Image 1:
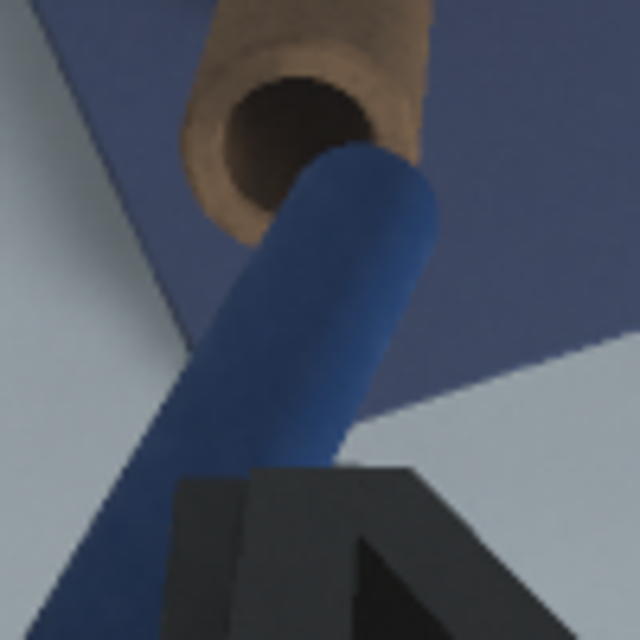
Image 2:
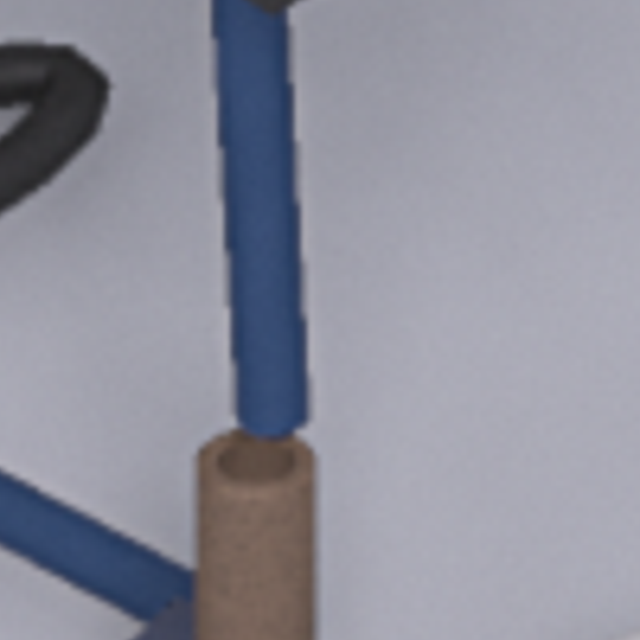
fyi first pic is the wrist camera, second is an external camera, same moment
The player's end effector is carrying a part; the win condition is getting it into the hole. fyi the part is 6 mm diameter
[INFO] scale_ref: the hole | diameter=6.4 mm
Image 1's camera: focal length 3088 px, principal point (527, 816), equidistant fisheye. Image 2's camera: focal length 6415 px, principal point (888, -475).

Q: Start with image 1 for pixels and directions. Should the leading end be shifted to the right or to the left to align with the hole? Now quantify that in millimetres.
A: 3 mm left
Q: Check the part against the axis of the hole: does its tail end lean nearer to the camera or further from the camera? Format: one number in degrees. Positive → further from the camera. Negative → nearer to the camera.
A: -0.5
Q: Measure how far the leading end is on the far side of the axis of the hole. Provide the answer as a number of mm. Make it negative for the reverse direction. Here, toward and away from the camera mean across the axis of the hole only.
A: 0
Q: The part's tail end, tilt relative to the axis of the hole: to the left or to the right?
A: Left
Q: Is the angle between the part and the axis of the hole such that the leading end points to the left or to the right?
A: Right
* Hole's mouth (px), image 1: (298, 150)
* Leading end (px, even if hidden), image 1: (368, 208)
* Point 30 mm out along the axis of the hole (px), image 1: (236, 477)
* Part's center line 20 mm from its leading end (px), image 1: (262, 408)
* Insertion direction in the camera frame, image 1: [0.00, -0.55, 0.84]
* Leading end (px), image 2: (273, 426)
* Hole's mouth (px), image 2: (255, 458)
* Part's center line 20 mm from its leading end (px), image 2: (260, 199)
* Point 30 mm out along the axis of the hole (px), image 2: (257, 141)
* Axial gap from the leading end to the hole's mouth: 5 mm
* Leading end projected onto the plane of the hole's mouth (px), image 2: (273, 478)
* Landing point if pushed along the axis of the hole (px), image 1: (374, 164)
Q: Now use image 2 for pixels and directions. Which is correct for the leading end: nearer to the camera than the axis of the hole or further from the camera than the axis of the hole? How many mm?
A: 3 mm nearer
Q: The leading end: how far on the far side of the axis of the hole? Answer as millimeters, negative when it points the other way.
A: -3
